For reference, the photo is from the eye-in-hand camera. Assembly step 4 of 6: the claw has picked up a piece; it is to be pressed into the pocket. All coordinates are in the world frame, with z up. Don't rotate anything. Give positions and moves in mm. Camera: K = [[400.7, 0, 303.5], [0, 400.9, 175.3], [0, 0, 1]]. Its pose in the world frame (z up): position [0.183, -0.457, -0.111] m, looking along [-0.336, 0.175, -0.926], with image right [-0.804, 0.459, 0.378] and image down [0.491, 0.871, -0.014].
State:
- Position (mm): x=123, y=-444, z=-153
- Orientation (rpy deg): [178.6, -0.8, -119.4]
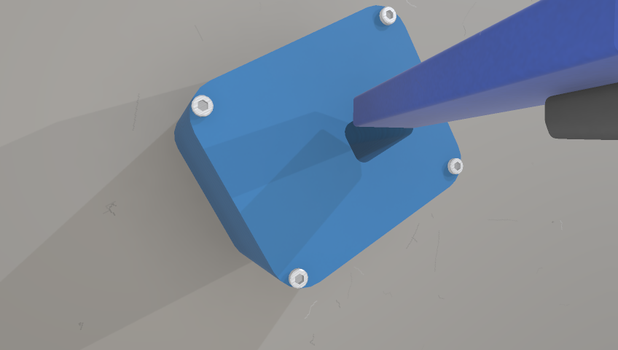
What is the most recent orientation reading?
[178.6, -0.8, -119.4]
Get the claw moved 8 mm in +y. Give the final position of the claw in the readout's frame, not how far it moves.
x=123, y=-436, z=-153
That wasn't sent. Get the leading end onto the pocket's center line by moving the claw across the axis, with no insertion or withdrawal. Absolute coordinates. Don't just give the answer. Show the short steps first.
Now at x=123, y=-444, z=-153
Move by x=-1, y=5, z=0
x: 123 - 1 = 122
y: -444 + 5 = -439
z: -153 + 0 = -153
Answer: x=122, y=-439, z=-153
